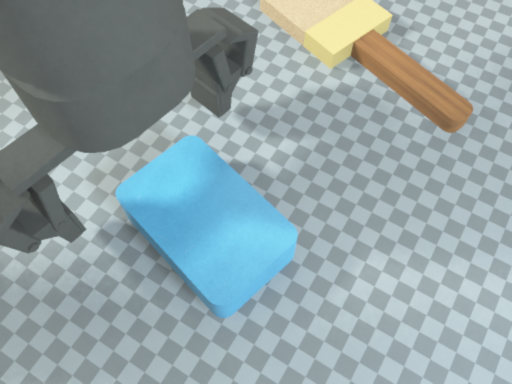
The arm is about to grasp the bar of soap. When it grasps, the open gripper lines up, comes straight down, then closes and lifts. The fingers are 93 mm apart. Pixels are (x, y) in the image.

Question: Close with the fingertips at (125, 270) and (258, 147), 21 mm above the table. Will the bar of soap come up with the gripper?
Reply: Yes.
